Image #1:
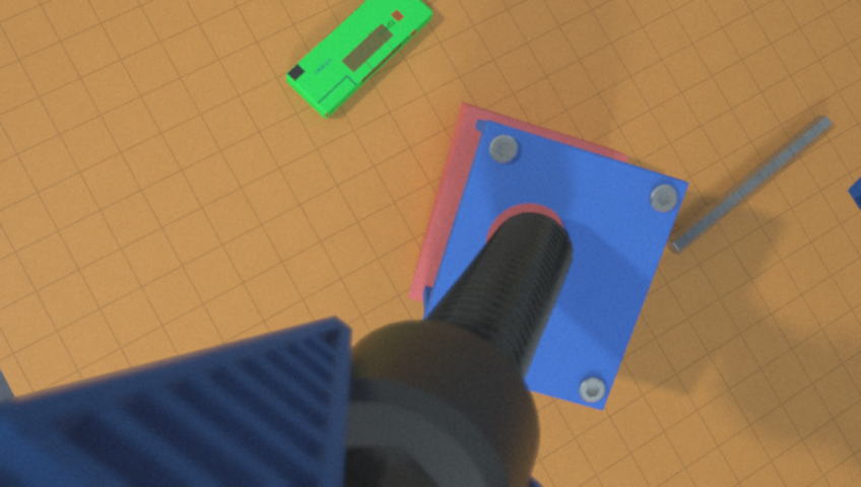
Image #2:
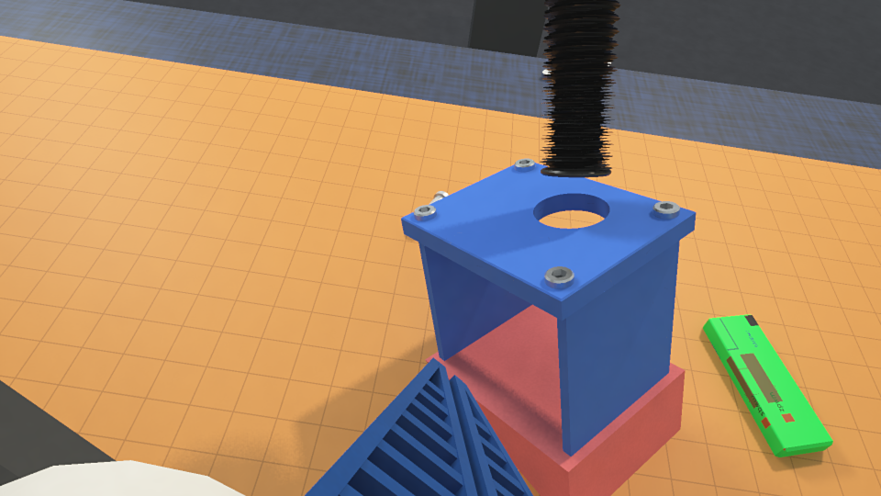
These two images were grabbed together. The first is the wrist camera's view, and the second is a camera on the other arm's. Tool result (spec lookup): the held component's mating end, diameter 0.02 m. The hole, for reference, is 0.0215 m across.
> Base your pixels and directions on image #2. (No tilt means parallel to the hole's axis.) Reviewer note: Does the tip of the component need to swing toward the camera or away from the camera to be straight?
The tip needs to swing 19.4° away from the camera.
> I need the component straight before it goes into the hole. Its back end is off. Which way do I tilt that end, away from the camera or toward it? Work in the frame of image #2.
Toward the camera.
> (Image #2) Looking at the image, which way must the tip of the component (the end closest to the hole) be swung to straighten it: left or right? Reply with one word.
right
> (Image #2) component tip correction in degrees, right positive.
3.4
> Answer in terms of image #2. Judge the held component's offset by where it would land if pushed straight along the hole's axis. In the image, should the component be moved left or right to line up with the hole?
Left
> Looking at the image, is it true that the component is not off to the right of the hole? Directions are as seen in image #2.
No
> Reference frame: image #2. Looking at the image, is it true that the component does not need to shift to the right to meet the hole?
Yes
